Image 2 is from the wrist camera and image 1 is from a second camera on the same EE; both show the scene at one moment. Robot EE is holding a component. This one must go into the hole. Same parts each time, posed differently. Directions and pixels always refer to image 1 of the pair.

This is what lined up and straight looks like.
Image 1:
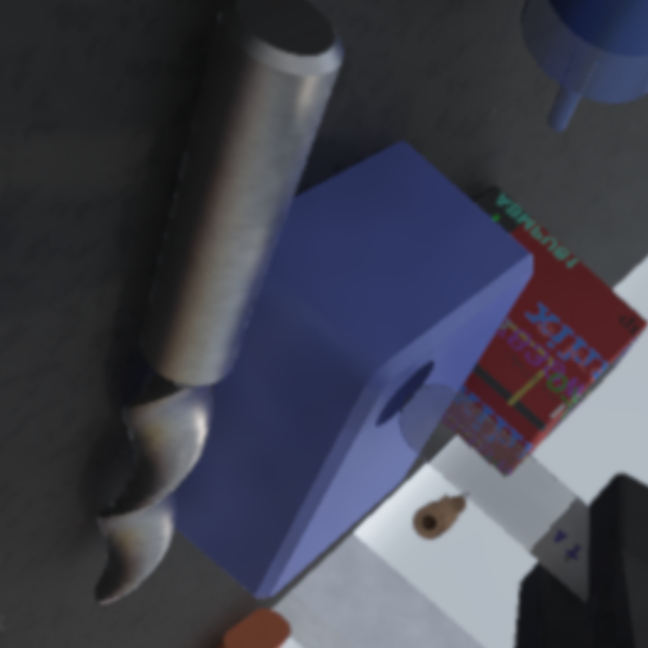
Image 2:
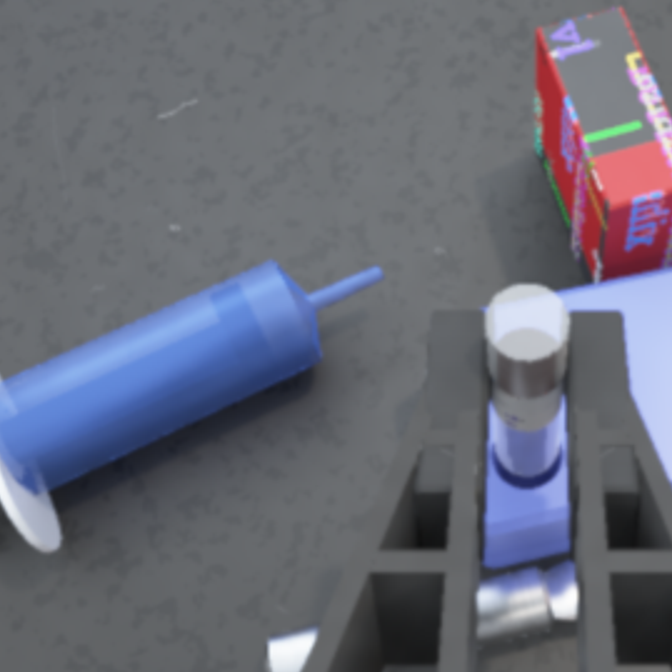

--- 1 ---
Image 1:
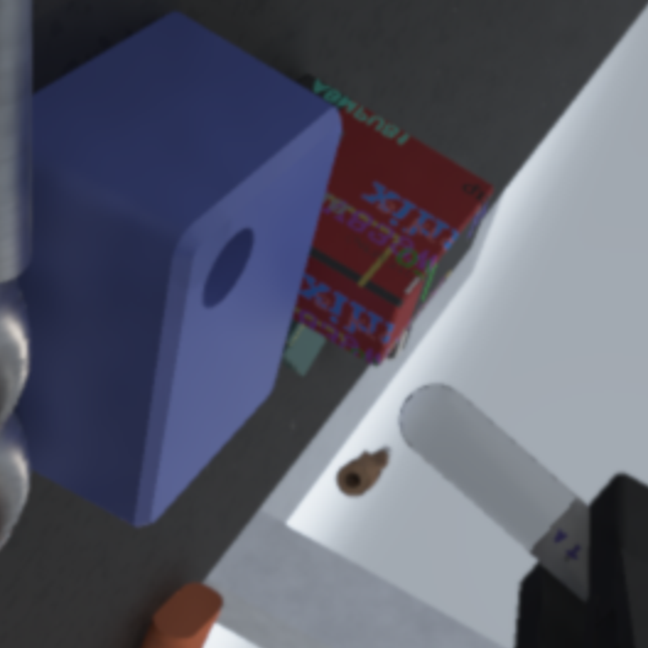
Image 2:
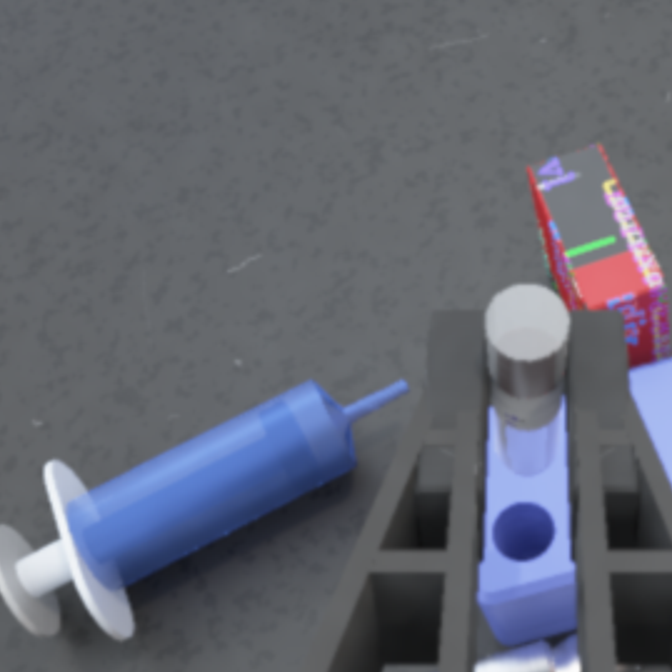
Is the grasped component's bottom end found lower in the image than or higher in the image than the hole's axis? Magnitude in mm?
lower, 2.8 mm

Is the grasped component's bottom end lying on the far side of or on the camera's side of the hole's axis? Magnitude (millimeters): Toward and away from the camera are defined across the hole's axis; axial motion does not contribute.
far side, 4.2 mm

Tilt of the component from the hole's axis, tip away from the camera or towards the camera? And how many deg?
away, 3°
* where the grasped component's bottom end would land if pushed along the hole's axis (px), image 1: [227, 290]

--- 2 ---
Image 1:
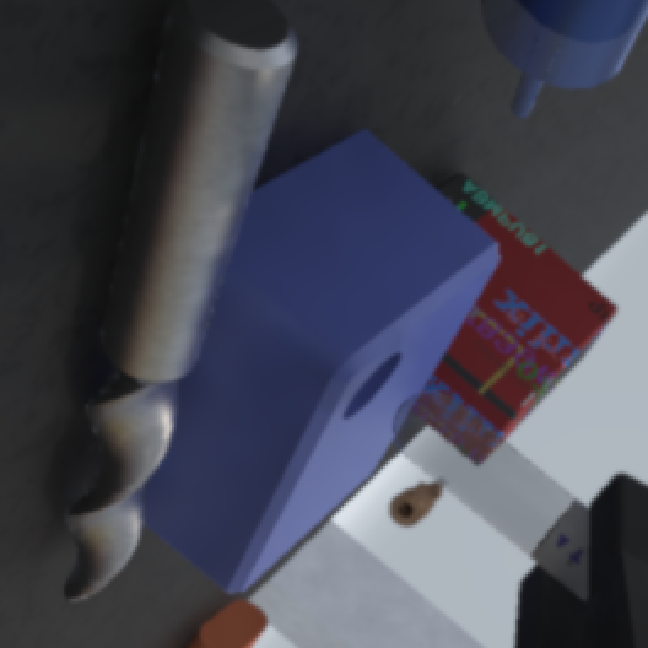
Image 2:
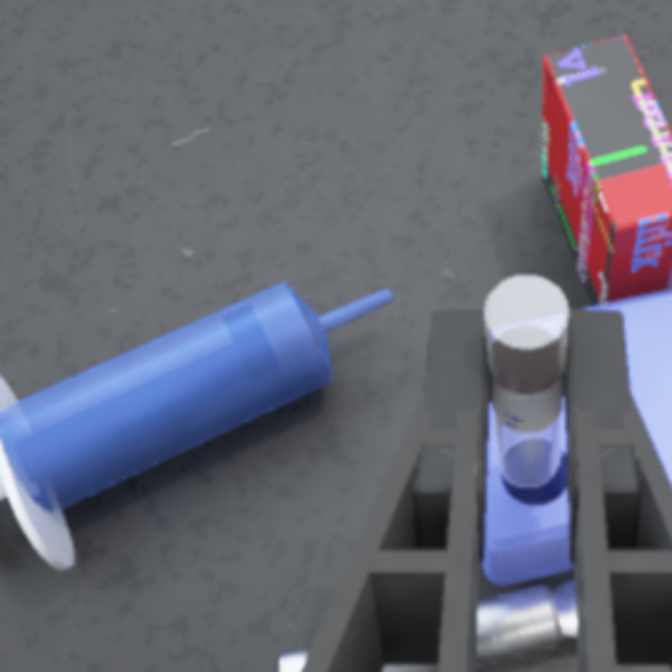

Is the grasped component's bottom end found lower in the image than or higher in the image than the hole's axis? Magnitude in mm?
higher, 0.6 mm

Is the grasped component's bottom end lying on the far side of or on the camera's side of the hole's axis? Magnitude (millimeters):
camera's side, 1.4 mm

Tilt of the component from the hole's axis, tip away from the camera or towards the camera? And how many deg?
towards, 2°
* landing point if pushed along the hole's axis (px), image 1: [373, 381]
